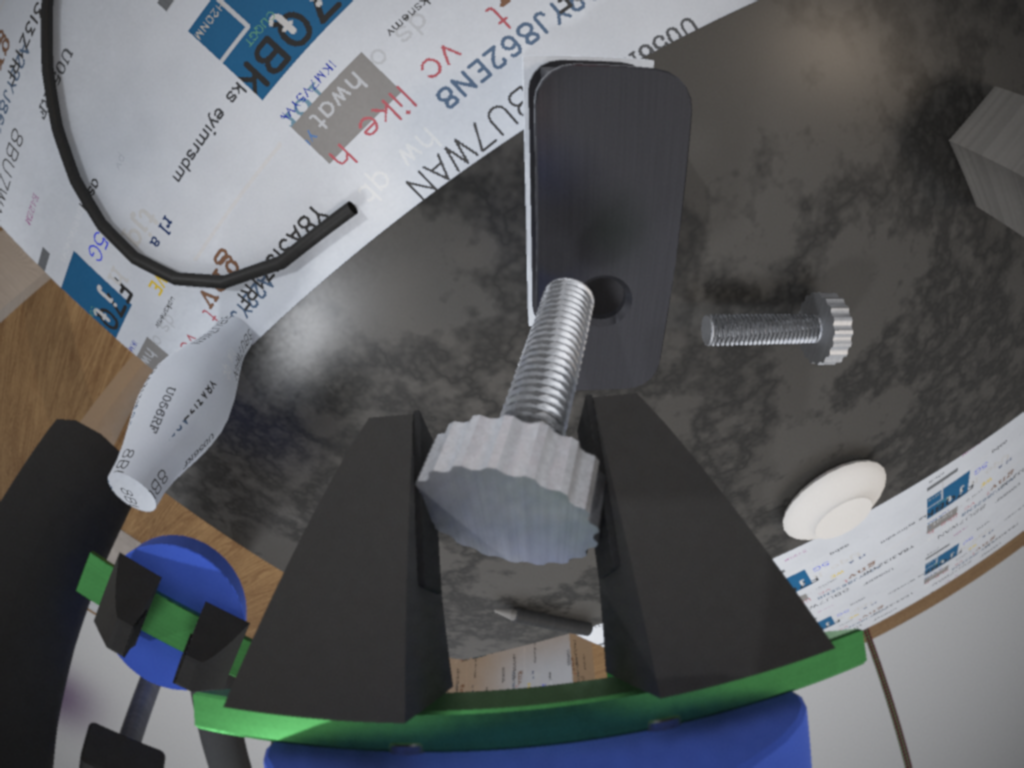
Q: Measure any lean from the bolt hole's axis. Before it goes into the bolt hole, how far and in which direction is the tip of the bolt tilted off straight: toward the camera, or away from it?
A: 2° toward the camera

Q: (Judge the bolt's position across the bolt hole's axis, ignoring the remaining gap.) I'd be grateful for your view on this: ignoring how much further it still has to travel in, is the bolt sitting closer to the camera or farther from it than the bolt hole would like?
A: closer

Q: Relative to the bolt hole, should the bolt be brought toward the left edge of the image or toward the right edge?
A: It should be brought toward the right edge.

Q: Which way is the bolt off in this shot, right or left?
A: It's off to the left.

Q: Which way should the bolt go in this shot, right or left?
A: It should go right.

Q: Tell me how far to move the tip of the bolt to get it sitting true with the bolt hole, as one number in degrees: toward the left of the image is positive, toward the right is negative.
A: 16°
